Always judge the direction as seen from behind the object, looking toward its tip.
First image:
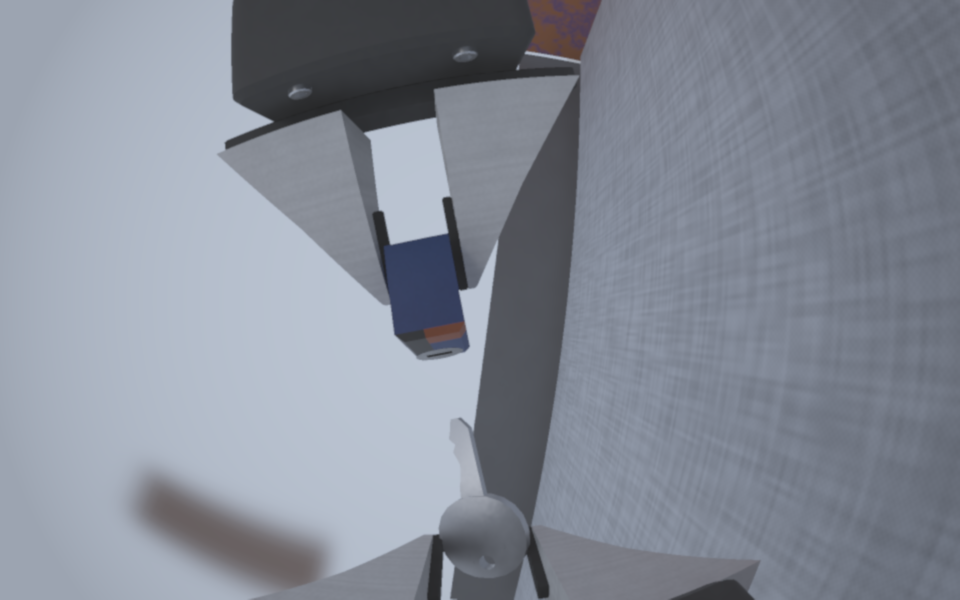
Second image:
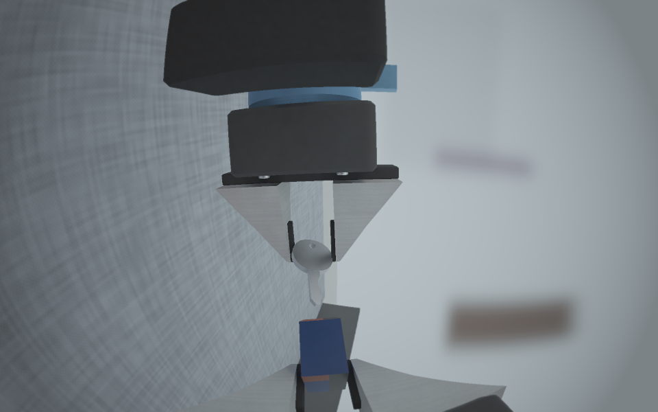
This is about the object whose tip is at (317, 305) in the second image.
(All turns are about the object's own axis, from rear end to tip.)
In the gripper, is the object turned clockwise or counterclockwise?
counterclockwise

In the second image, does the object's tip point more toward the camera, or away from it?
toward

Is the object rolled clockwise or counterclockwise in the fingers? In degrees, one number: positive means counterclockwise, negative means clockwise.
22.2
